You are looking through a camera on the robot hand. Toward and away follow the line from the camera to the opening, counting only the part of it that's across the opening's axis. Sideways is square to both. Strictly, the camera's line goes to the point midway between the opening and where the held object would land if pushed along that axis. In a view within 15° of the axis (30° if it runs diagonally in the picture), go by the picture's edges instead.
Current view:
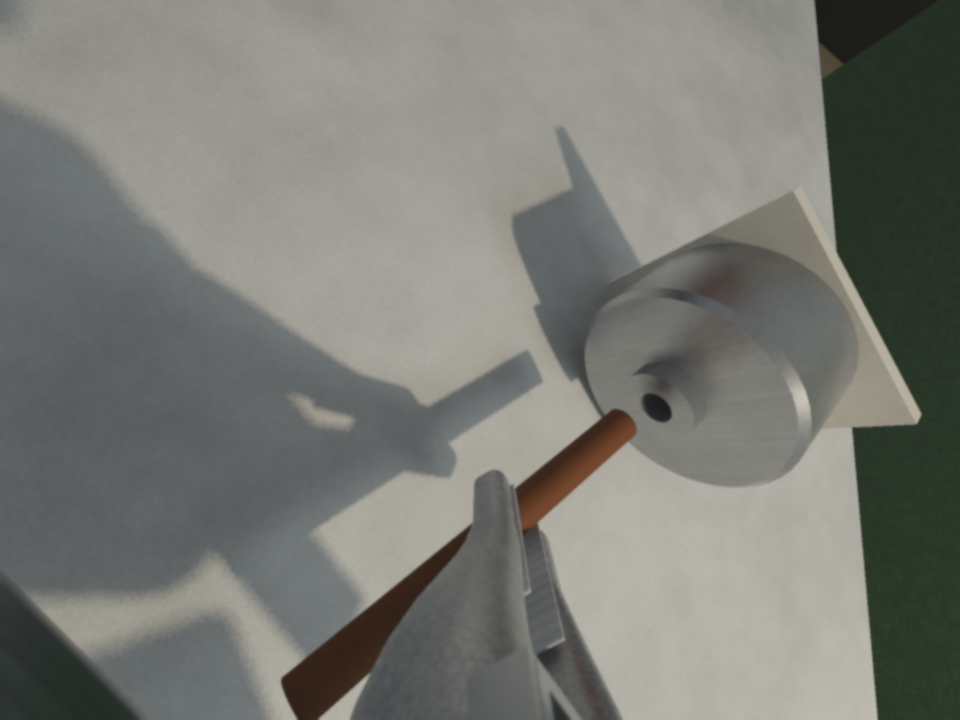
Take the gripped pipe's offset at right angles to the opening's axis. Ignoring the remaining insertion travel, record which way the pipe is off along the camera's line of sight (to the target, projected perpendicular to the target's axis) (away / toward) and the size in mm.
Away, 3.3 mm
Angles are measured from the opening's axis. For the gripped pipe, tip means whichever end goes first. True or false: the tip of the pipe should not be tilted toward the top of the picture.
False
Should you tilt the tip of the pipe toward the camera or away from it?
toward
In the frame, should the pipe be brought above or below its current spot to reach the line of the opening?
Below
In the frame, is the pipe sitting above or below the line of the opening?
Above
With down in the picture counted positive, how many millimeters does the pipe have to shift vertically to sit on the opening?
3.1 mm
